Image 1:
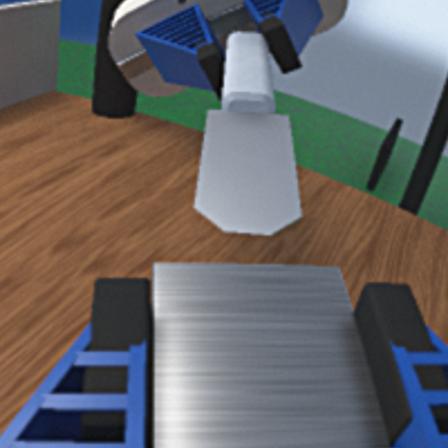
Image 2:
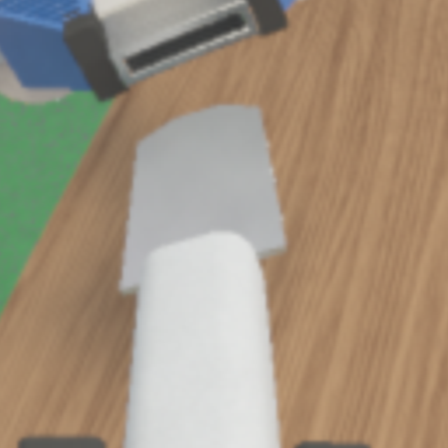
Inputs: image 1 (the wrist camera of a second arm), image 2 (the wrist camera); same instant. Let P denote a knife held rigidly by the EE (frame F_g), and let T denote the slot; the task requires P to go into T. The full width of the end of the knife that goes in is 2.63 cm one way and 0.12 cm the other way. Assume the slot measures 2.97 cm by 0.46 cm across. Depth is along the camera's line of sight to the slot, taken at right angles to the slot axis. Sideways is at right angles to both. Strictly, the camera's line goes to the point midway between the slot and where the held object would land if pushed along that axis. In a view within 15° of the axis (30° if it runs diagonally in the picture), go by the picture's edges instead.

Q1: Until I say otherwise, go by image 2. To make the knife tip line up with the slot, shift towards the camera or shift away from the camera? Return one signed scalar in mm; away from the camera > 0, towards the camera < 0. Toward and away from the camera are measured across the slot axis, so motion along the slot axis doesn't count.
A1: -8.2

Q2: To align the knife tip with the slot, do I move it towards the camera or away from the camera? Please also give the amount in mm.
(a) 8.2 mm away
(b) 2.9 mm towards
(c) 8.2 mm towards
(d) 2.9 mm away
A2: c

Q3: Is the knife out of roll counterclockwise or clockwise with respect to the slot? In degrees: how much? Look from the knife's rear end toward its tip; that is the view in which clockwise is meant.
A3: 2° clockwise

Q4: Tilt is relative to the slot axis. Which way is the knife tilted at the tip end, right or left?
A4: Right

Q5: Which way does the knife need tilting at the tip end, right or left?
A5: Left

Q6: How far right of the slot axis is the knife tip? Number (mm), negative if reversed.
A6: -4.5

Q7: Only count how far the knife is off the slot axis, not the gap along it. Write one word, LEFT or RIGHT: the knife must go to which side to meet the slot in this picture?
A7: RIGHT

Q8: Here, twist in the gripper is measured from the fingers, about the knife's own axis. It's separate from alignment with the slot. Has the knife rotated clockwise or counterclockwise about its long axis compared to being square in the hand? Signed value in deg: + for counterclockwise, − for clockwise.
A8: 27

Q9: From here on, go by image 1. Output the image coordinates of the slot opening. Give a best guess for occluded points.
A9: (245, 281)

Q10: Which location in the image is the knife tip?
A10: (247, 234)

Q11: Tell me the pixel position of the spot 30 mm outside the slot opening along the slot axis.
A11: (229, 190)

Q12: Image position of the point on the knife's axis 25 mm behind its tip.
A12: (248, 175)

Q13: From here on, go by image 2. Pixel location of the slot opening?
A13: (185, 43)

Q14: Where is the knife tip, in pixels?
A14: (197, 112)

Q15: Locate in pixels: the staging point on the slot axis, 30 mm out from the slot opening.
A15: (206, 80)

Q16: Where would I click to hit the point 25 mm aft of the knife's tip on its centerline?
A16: (199, 161)

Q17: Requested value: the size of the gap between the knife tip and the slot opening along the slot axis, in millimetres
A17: 24.2

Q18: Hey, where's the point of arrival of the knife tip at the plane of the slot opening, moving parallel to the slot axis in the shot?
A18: (182, 79)

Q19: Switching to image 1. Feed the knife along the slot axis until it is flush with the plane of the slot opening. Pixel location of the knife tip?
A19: (261, 311)

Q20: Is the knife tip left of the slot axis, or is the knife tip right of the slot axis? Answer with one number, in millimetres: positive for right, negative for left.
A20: 2.1

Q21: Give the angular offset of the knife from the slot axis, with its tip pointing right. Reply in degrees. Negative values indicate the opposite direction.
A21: -8

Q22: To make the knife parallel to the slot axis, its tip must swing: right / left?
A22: Right
